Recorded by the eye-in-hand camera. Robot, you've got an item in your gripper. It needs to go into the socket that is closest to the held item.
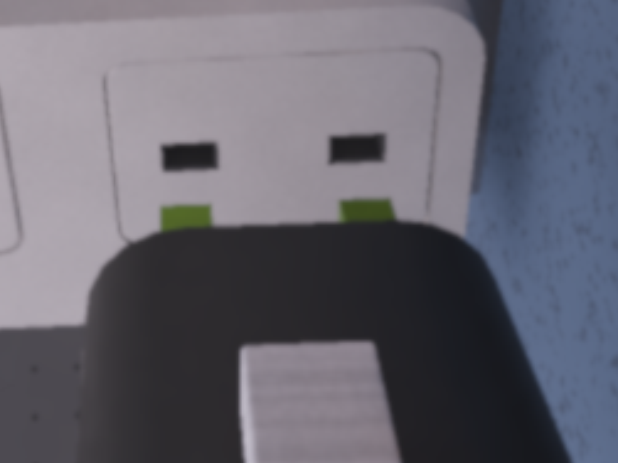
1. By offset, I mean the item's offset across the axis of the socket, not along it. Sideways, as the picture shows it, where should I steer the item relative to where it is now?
Further right
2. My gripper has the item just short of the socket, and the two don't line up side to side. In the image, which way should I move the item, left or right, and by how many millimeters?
Right, 1 mm
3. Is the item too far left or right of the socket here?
left
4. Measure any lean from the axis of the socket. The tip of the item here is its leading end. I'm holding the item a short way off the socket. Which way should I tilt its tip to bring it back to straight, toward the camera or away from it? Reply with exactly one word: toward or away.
toward
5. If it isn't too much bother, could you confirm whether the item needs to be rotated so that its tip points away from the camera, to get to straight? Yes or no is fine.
No
